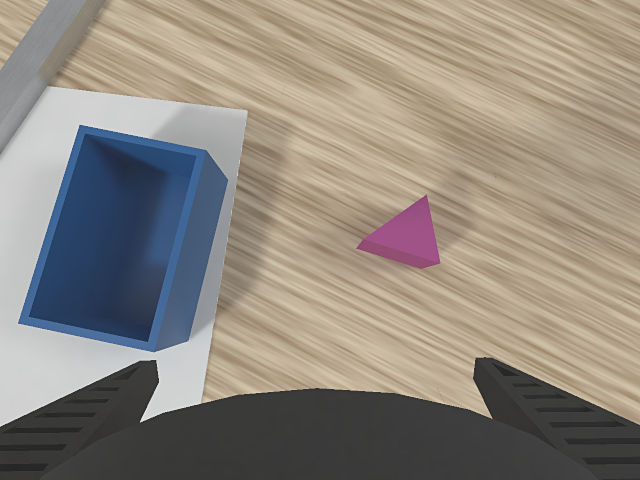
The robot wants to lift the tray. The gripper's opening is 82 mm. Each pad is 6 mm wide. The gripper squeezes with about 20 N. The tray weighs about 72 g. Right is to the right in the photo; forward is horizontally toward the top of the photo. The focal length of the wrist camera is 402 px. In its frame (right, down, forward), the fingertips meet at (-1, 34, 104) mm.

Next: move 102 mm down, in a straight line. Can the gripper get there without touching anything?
Yes.
